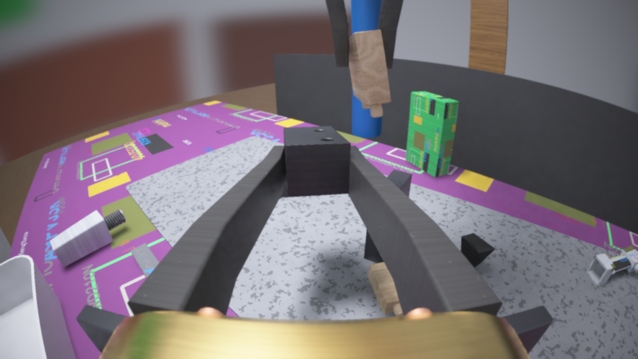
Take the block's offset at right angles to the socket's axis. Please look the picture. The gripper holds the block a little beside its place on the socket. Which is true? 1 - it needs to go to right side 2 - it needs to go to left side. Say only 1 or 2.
2
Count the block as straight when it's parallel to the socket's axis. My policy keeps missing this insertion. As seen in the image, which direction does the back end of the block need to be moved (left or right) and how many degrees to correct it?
Right, 9 degrees
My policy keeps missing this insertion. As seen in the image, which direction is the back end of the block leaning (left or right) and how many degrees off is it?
Left, 9 degrees
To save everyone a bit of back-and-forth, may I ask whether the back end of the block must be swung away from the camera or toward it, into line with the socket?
Away
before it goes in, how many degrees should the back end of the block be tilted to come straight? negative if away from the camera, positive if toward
-5°
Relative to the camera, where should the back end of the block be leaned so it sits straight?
Away from the camera
